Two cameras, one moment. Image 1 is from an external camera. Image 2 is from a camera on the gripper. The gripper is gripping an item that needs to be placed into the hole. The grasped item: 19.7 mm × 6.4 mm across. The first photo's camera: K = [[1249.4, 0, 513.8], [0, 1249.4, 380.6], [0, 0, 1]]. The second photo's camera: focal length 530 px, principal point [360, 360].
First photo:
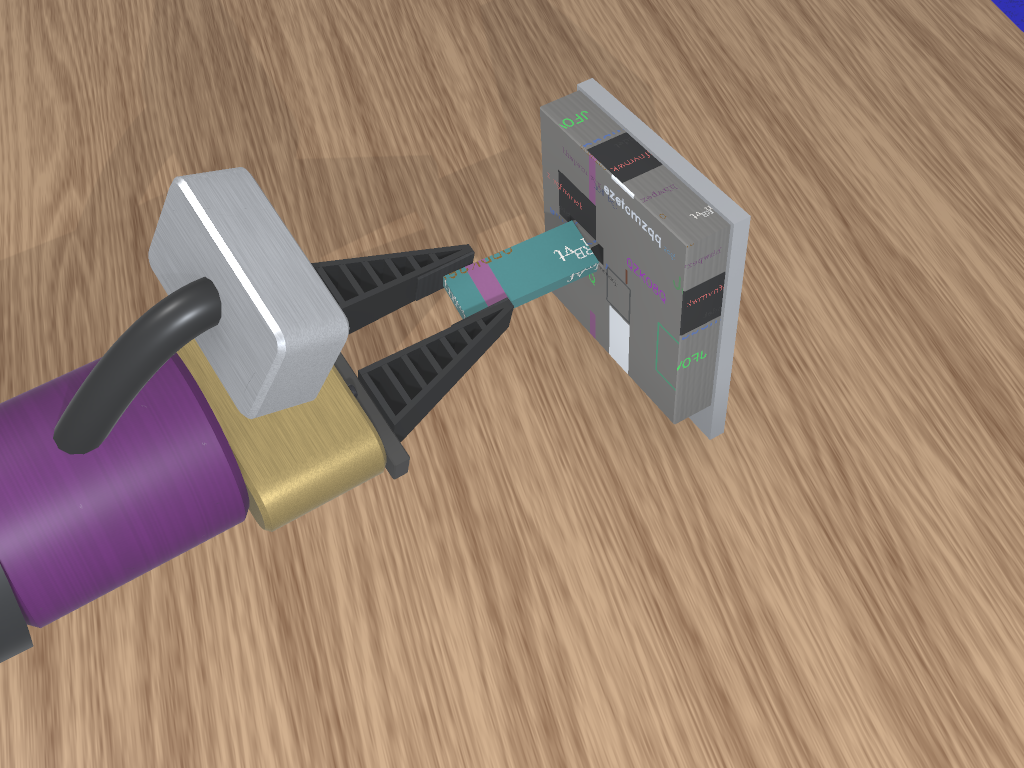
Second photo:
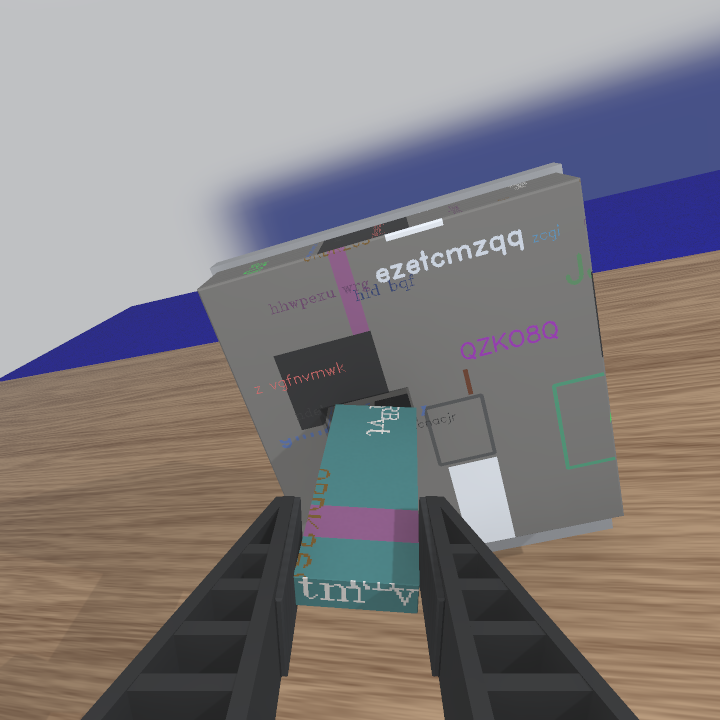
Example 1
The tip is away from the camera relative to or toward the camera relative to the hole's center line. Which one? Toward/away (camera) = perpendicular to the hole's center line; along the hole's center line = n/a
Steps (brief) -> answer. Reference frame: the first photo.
The first photo: tip at [584, 245], hole at [585, 240]
The second photo: tip at [375, 416], hole at [367, 415]
Let g be the gap along the axis, d the offset away from the first photo's camera, and s the offset downward in the first photo
s ≈ 1.6 mm
In the first photo it looks 1.0 mm out along the axis: 0.92 g + 0.4 d = 1.0
In the second photo it looks 0.2 mm out along the axis: 0.49 g + 0.8 d + 0.34 s = 0.2
Solving: g = 1.7 mm, d = -1.5 mm
Final answer: Toward
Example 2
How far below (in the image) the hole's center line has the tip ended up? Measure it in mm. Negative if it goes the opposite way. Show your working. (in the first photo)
Tip at [584, 245], hole at [585, 240]
Gap along the axis ≈ 1.7 mm
Pushed straight in, it lands at [588, 243]
Its miss has a component of 4.4 px down in the image
Scale that way ≈ 2.75 px/mm
Offset = 4.4 / 2.75 = 1.6 mm
Final answer: 1.6
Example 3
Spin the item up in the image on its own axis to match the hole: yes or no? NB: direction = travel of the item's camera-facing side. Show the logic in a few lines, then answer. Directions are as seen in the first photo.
Across its tip, its midline runs from [571, 224] to [598, 266]
Matched to the hole, that would run from [571, 229] to [598, 261]
So it's rolled about 16° down in the image
Final answer: Yes
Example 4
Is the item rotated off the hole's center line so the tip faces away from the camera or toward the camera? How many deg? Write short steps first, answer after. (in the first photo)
If it were straight, the item would be seen about 66° from end-on
It's seen about 70° from end-on
Its tail end leans 70 - 66 = 4° away from the camera, so its tip points toward the camera
Final answer: Toward, 4°
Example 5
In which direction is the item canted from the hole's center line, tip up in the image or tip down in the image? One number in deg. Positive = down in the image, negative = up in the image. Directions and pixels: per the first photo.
1
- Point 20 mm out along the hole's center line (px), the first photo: [539, 262]
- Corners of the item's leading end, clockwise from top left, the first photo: [572, 220], [599, 262], [597, 271], [570, 229]
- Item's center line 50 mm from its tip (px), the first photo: [462, 299]
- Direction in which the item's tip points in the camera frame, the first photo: [0.88, -0.41, 0.25]
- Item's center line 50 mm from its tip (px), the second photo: [357, 580]
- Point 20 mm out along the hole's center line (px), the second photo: [365, 460]
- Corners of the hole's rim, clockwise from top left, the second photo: [319, 410], [406, 389], [415, 420], [330, 440]
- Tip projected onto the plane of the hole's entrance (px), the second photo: [375, 413]
